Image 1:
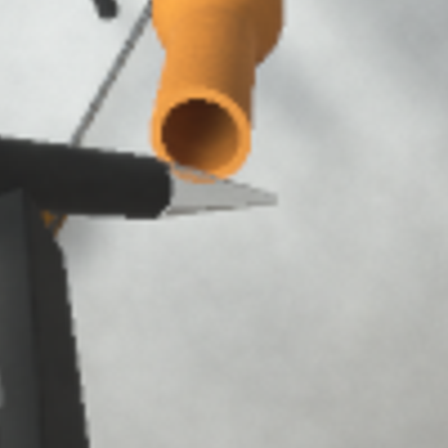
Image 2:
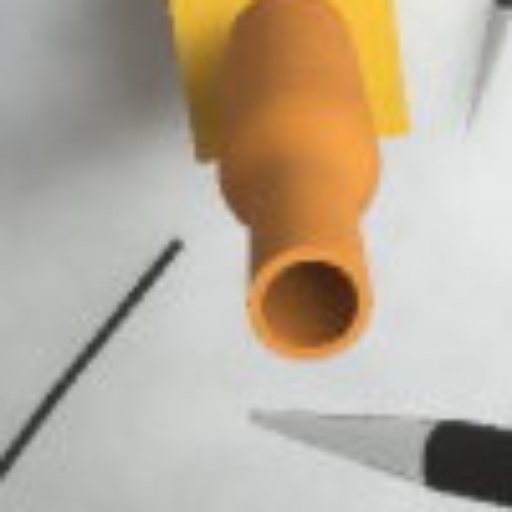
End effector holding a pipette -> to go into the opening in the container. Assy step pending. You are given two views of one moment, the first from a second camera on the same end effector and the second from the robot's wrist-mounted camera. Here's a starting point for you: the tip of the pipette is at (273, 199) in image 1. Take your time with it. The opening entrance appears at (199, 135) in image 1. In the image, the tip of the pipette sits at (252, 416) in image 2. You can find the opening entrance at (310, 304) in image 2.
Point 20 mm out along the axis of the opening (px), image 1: (191, 194)
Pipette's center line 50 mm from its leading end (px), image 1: (102, 183)
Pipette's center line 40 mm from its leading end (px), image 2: (453, 456)
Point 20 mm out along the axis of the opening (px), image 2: (315, 369)
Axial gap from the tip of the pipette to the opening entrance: 11.7 mm
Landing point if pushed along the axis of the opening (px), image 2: (253, 376)
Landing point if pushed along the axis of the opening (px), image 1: (274, 164)
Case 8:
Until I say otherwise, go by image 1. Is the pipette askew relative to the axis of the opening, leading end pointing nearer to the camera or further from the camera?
Further
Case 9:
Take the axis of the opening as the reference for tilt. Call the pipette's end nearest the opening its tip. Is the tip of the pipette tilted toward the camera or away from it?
away
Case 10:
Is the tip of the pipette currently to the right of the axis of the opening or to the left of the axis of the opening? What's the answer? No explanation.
Right
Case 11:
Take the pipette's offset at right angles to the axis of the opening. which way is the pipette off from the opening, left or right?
right
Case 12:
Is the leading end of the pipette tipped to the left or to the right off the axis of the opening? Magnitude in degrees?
Right, 24.4°
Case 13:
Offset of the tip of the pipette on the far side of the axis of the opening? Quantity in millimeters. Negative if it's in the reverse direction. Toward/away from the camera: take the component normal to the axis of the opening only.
+3.0
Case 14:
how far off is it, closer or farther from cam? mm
farther, 3.0 mm
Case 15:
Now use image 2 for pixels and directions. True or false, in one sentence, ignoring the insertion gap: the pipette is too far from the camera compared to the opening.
True, it is too far from the camera.
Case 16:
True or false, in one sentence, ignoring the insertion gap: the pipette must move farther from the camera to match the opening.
False, it must not move farther from the camera.
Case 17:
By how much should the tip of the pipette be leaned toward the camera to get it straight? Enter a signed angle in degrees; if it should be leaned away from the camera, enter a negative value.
15.5°
